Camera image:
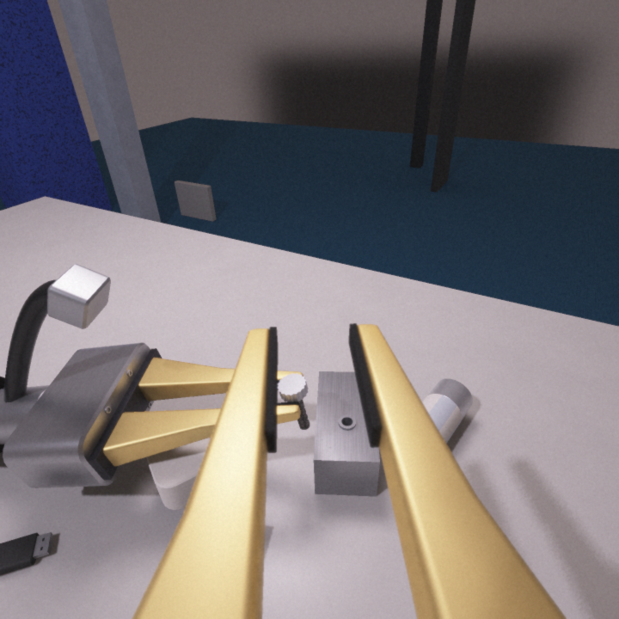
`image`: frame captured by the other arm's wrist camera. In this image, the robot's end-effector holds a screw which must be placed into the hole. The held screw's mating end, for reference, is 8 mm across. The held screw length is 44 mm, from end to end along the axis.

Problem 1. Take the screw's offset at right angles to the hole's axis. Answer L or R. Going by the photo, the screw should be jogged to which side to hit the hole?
R
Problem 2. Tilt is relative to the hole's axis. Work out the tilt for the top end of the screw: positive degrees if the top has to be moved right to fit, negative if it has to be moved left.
+9.3°
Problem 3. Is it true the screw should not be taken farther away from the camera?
No
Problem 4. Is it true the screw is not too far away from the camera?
Yes
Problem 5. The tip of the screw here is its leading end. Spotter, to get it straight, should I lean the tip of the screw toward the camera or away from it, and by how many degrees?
Toward the camera, 2.4°
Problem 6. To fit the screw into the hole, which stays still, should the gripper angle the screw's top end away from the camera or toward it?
Angle the top end 2.4 degrees away from the camera.
